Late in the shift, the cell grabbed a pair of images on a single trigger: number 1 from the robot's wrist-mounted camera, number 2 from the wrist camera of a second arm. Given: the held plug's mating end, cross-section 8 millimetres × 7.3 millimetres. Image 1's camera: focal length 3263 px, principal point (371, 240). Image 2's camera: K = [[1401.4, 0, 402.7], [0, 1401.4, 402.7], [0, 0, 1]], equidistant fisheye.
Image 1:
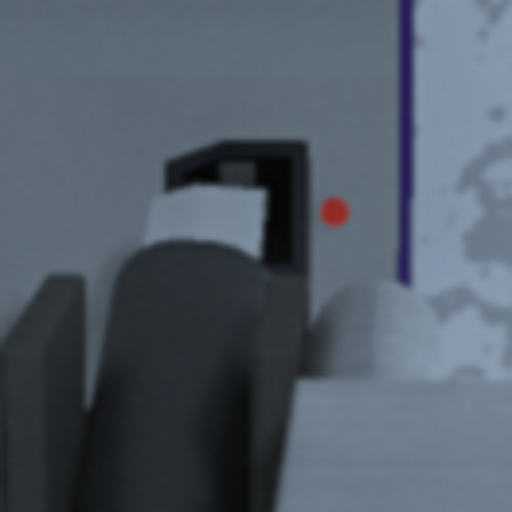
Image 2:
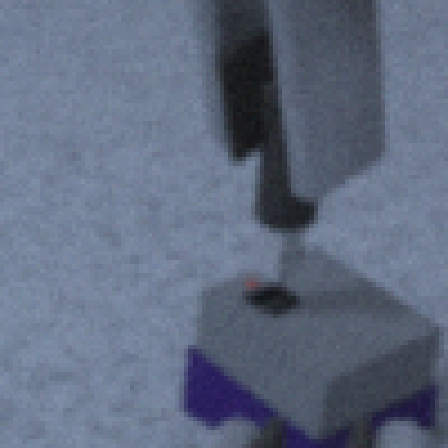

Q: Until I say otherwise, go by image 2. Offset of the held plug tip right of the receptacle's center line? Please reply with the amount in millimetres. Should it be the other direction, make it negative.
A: -0.1
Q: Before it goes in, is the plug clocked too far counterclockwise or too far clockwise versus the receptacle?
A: clockwise
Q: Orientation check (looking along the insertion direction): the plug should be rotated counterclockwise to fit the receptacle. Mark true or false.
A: True
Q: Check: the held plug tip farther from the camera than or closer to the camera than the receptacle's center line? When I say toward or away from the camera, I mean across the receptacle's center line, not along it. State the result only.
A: Closer
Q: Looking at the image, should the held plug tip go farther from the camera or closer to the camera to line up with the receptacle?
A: Farther
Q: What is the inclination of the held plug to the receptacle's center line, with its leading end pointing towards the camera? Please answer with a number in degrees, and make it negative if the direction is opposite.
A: -1
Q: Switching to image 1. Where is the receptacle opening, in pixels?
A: (237, 210)
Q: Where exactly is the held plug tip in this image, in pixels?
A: (205, 239)
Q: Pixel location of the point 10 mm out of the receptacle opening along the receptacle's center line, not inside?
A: (230, 275)
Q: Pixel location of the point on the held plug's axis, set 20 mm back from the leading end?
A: (185, 381)
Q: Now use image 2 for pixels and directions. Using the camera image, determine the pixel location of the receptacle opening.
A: (273, 300)
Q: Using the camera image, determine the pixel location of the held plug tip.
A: (277, 271)
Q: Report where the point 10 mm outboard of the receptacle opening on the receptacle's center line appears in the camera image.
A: (279, 257)
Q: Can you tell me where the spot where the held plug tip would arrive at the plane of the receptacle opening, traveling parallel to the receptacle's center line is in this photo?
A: (272, 306)
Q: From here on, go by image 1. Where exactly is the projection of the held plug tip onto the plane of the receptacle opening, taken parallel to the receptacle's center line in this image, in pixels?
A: (212, 184)
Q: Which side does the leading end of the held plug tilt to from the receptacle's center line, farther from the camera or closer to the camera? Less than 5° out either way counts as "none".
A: none
